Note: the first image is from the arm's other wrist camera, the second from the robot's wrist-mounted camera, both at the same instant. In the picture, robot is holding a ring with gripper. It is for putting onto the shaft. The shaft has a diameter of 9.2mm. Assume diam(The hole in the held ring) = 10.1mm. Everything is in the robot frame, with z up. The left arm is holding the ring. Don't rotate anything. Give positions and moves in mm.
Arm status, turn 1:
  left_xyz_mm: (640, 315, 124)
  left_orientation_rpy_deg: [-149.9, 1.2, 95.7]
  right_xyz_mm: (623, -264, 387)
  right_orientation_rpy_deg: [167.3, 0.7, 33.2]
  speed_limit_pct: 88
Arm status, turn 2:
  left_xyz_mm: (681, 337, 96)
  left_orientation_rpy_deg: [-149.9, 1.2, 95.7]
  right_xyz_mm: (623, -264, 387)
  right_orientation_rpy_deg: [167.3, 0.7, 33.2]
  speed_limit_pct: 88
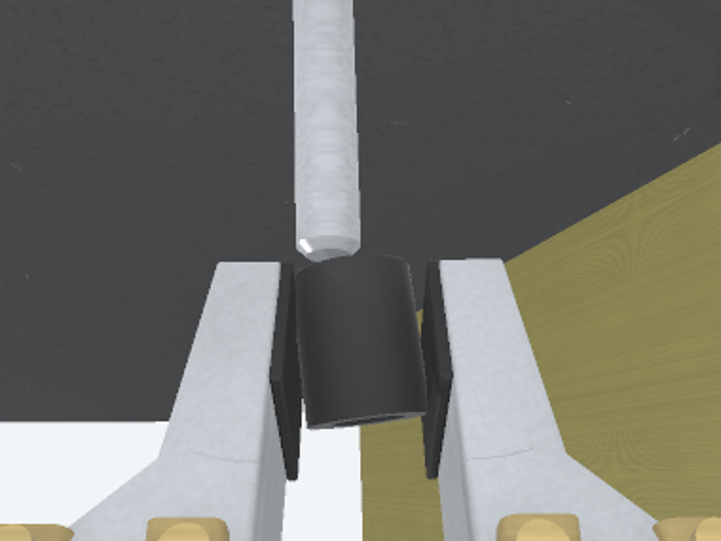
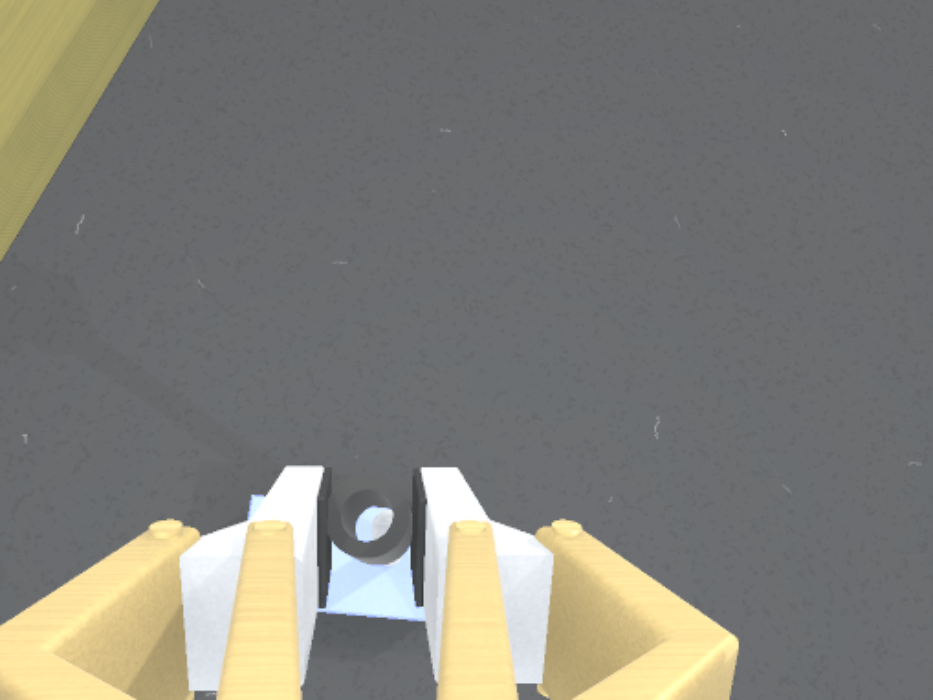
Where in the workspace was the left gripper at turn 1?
(640, 315, 124)
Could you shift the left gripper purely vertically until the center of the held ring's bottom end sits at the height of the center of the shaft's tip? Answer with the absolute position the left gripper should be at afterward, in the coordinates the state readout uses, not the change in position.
(681, 337, 93)
